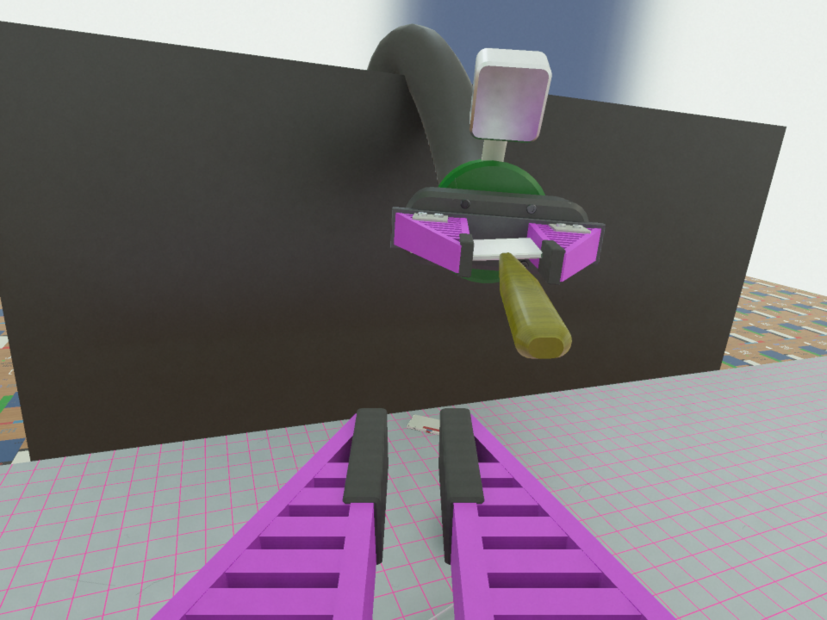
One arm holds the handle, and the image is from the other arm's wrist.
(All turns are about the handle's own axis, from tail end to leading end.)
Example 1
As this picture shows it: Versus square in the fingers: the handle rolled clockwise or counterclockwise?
Counterclockwise

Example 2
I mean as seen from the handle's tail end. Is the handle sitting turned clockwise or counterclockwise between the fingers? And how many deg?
Clockwise, 7°

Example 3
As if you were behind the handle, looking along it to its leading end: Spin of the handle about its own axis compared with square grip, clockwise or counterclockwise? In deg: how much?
Clockwise, 7°
